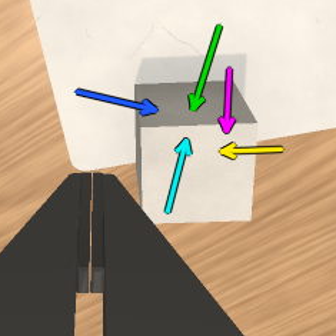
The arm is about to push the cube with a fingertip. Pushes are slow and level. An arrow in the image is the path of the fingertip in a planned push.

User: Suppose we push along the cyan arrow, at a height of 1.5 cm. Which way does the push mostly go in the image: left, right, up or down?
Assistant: up

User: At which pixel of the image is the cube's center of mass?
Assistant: (189, 149)

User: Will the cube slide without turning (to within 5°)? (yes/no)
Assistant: yes
